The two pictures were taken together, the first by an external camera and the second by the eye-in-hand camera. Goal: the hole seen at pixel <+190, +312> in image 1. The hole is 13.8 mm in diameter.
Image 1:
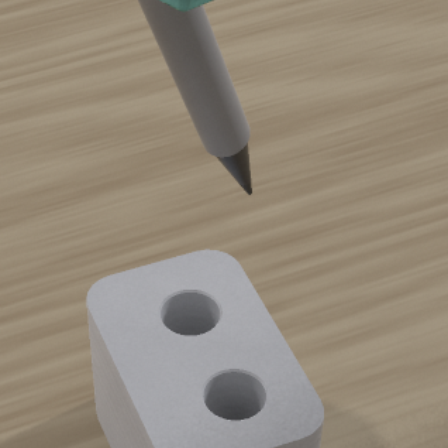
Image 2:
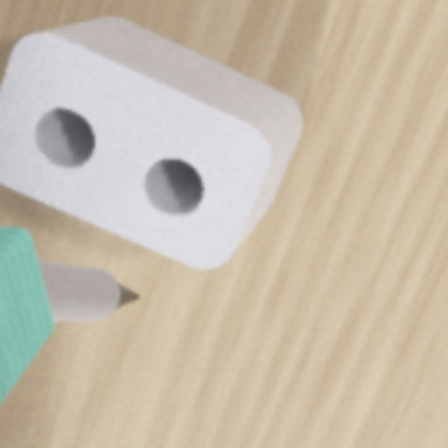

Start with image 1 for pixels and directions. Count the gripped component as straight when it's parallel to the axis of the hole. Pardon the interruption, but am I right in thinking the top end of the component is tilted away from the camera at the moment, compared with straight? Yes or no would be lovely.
No

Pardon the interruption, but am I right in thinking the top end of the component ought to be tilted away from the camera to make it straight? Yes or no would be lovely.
Yes

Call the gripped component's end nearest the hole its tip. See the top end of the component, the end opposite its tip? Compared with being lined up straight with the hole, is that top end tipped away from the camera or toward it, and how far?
Toward the camera, 18 degrees.

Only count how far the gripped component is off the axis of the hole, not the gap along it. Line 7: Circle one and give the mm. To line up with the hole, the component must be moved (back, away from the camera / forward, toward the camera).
Forward, toward the camera, 12.2 mm

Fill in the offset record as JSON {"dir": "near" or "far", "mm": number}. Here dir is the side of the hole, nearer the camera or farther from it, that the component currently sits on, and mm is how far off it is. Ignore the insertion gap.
{"dir": "far", "mm": 12.2}

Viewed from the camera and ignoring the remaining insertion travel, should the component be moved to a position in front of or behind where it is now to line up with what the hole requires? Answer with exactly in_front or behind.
in_front

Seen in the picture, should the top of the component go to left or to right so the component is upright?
right

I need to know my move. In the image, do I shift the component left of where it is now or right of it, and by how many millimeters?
Left of it, 12.6 mm

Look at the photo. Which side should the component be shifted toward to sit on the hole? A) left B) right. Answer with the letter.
A

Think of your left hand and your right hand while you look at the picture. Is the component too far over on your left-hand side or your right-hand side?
It's too far over on the right-hand side.
